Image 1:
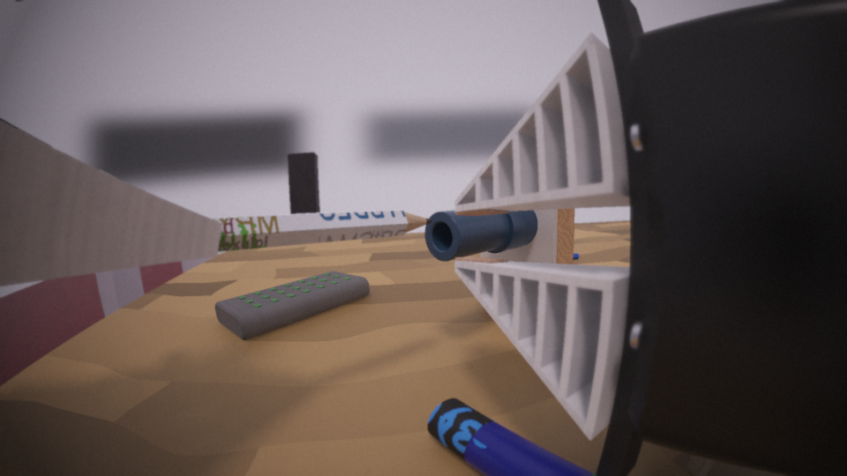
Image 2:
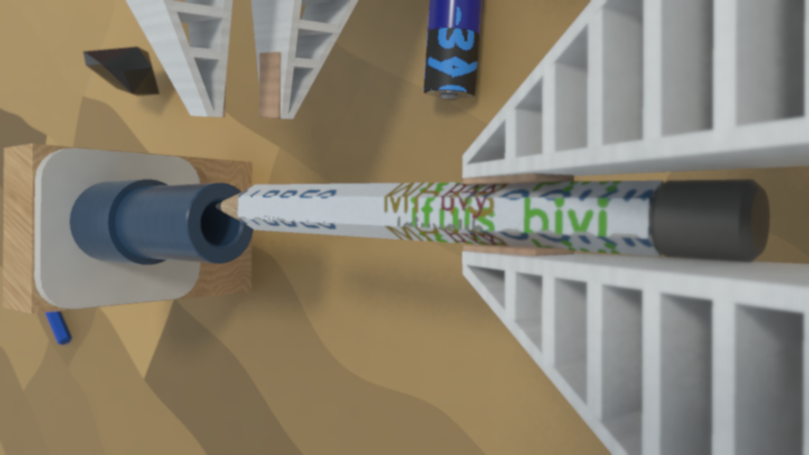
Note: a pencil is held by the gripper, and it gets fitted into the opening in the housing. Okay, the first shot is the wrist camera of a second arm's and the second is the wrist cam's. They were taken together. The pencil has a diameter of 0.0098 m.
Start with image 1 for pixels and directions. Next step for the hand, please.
Tilt the pencil's tail end 3° toward the bottom of the picture, pivoting on its leading end. Shift the pencil 6.6 mm toward the bottom of the picture and 5.3 mm away from the viewer. Then slide it straight in.
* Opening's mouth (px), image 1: (440,236)
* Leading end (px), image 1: (431,221)
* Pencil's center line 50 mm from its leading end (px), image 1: (302,228)
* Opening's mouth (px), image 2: (222,223)
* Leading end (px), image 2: (217,206)
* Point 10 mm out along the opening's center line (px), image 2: (246,223)
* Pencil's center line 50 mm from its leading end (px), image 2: (367,210)
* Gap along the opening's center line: 8.6 mm
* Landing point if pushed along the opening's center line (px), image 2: (196,206)
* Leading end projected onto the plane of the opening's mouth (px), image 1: (447,219)
